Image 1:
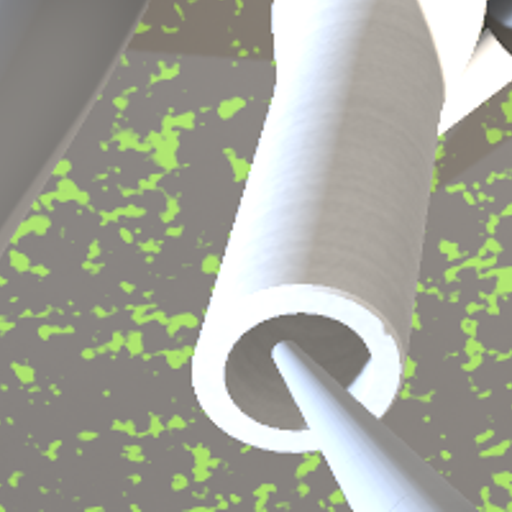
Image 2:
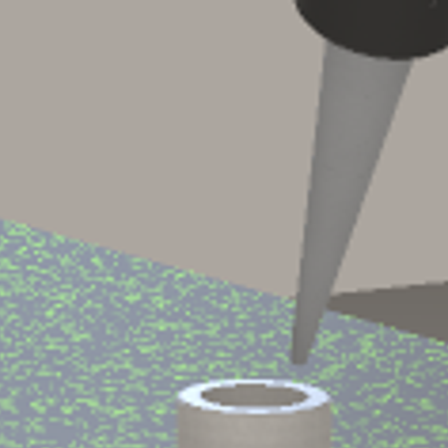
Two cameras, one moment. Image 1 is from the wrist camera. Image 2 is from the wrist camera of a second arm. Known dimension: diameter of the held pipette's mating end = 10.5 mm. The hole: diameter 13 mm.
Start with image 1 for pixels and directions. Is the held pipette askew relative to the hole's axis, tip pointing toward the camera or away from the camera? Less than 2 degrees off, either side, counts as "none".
away

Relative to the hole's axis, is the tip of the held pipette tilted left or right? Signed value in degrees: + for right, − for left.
-26

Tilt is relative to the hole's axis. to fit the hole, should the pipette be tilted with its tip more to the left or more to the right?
right

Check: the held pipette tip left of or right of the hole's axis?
left

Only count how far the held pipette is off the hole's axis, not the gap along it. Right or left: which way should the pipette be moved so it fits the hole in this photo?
right

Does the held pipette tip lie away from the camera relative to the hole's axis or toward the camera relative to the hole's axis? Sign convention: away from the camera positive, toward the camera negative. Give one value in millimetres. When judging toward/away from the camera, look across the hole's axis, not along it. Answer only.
-5

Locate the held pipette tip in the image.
(284, 351)

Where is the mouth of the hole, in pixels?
(299, 372)

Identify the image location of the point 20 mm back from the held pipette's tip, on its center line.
(372, 464)

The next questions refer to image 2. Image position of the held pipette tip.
(298, 360)

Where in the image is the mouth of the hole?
(254, 395)

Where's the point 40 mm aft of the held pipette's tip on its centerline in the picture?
(362, 78)

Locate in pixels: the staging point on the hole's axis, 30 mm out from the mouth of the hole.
(257, 145)

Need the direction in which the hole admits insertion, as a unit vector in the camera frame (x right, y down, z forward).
[-0.01, 0.99, 0.16]

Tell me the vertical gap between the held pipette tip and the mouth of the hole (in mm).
4 mm

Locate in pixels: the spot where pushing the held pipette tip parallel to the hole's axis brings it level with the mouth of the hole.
(297, 393)

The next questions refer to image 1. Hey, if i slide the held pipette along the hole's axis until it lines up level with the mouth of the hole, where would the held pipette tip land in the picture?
(290, 323)

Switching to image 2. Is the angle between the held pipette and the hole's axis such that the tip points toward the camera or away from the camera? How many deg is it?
away, 26 degrees

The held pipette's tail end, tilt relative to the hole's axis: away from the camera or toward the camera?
toward

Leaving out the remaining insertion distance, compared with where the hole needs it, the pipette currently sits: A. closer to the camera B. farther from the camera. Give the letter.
B

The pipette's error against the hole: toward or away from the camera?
Away
